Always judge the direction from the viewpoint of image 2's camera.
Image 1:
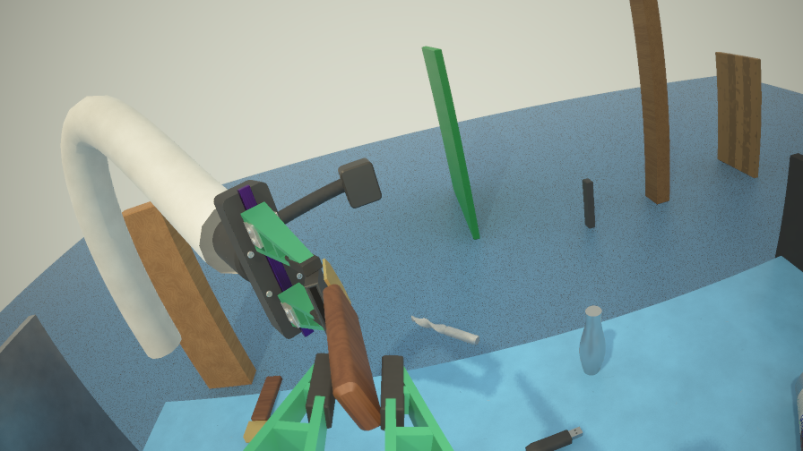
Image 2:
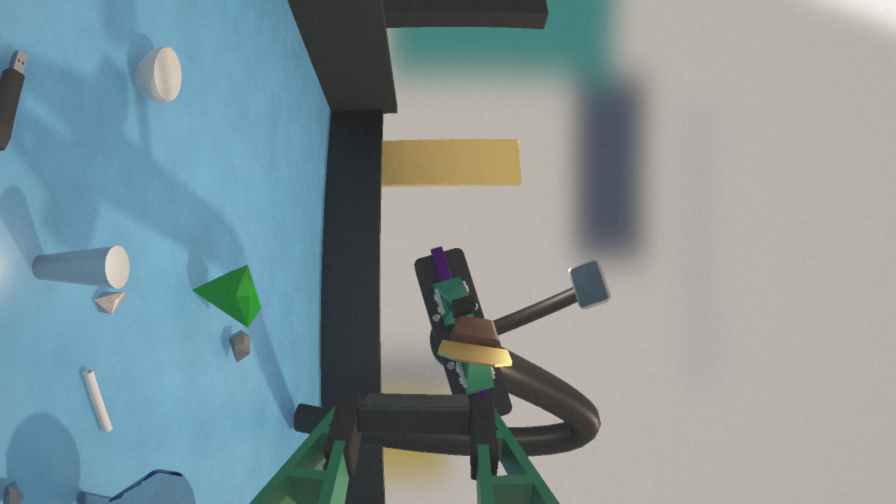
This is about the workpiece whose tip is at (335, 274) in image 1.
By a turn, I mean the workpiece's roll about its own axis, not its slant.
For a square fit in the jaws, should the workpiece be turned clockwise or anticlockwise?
anticlockwise
